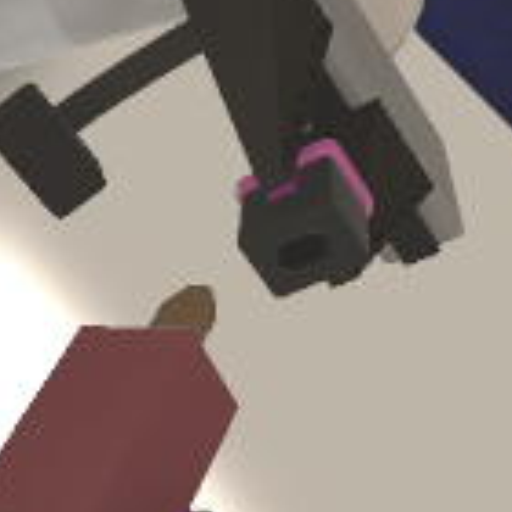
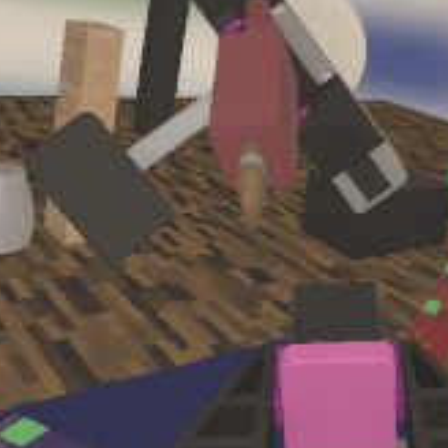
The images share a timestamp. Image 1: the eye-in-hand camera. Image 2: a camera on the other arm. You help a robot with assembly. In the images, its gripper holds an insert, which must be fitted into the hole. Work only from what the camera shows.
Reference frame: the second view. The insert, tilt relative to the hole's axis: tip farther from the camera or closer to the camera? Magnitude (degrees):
Farther, 22°
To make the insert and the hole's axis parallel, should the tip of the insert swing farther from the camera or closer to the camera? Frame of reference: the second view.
Closer
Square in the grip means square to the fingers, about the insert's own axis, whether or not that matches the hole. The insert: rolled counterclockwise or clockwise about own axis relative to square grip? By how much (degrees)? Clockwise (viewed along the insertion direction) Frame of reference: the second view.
Counterclockwise, 31°
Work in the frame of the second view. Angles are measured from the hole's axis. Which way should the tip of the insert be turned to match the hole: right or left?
Left
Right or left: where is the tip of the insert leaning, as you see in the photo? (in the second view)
right
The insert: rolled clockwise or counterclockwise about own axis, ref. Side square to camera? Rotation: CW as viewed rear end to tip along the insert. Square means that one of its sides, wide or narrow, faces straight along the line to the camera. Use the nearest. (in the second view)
Clockwise
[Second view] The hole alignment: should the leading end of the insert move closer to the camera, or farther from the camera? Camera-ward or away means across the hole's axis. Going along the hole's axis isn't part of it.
Farther
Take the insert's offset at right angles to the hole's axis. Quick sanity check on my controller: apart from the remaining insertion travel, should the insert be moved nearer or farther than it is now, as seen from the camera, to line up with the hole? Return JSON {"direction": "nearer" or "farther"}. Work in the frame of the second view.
{"direction": "farther"}
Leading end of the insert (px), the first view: (200, 291)
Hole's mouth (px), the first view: (302, 252)
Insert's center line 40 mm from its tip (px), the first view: (97, 471)
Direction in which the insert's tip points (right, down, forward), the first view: [0.48, -0.61, 0.62]
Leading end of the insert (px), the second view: (250, 213)
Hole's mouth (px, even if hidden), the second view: (336, 326)
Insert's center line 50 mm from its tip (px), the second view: (258, 74)
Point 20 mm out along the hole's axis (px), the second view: (333, 267)
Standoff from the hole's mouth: 30.3 mm
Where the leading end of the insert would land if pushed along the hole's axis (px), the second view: (238, 293)
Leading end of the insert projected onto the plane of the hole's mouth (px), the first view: (214, 200)
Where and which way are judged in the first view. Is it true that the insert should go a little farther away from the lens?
Yes
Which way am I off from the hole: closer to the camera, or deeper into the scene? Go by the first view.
Closer to the camera.
